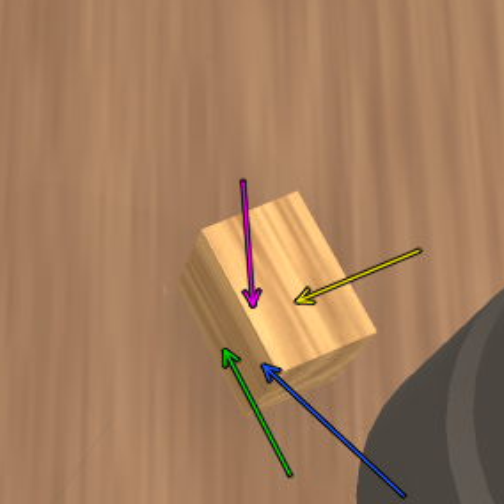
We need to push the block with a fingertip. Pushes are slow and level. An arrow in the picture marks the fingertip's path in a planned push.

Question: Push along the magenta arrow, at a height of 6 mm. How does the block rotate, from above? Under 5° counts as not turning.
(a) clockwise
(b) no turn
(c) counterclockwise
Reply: b
